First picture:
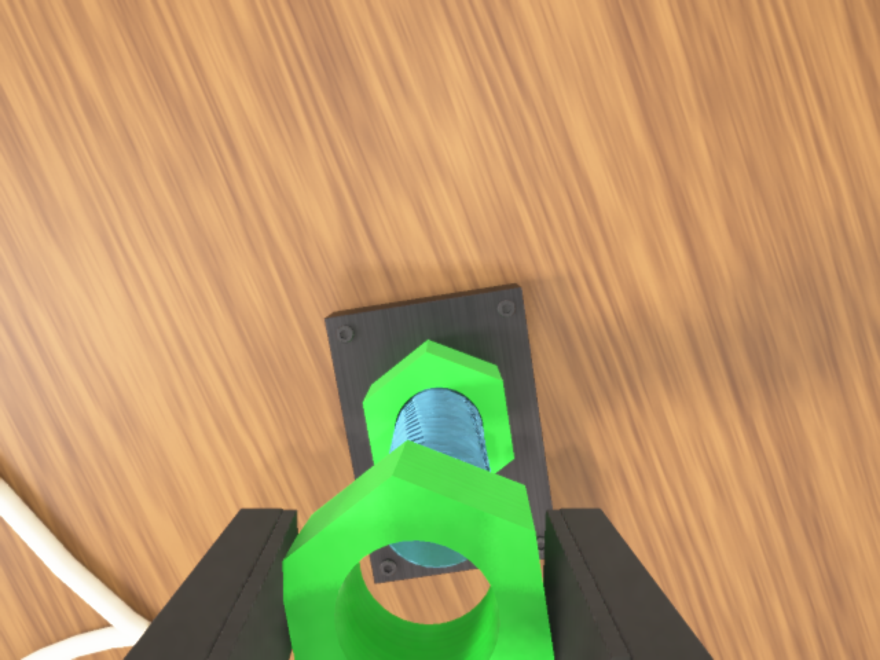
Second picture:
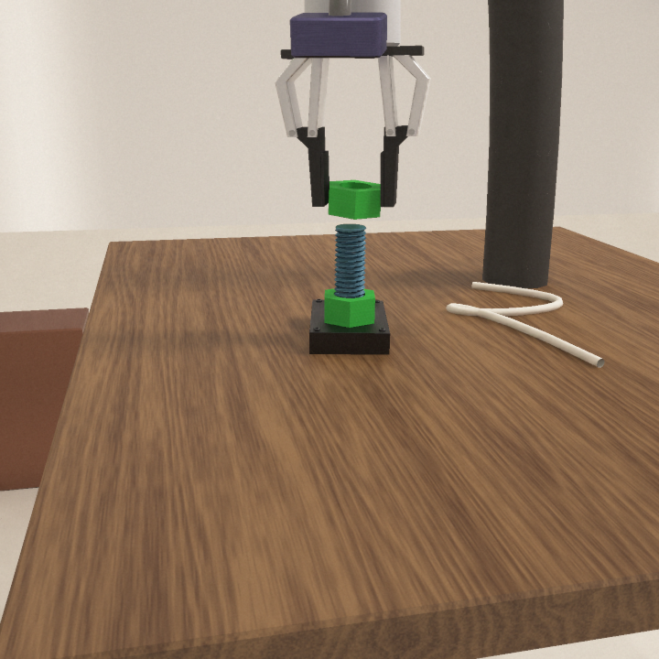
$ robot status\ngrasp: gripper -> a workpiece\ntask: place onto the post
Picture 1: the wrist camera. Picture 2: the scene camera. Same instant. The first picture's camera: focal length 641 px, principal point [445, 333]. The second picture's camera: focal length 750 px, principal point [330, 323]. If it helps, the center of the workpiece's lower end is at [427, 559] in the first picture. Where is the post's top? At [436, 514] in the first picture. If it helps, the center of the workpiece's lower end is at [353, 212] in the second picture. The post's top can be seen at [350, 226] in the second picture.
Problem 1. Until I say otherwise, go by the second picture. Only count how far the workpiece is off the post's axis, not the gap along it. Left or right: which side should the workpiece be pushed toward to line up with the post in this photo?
left
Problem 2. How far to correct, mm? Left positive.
2.1 mm
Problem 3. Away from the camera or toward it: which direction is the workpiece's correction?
Toward the camera.
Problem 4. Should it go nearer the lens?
Yes
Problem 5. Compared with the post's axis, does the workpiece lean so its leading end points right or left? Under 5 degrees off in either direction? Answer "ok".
ok
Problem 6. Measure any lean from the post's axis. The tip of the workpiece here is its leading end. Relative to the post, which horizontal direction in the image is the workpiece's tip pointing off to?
Left
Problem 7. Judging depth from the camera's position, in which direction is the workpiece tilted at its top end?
Toward the camera's position
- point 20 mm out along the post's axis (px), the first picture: [434, 567]
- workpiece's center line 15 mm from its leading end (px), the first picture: [419, 601]
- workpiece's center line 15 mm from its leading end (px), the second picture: [354, 192]
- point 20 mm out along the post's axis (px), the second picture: [351, 199]
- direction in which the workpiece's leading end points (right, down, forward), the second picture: [-0.05, 0.93, 0.37]
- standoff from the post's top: 9.7 mm
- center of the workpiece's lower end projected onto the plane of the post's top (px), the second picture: [353, 225]
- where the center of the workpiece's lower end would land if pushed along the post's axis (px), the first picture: [428, 533]
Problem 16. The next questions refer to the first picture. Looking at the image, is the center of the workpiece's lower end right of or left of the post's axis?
left
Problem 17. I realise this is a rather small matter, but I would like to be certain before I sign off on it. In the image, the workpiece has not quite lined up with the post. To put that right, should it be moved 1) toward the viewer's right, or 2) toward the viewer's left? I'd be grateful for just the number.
1
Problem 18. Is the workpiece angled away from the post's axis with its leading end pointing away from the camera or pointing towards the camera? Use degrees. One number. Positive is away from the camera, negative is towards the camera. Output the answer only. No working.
3
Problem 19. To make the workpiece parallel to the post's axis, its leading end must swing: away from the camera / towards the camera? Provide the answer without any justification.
towards
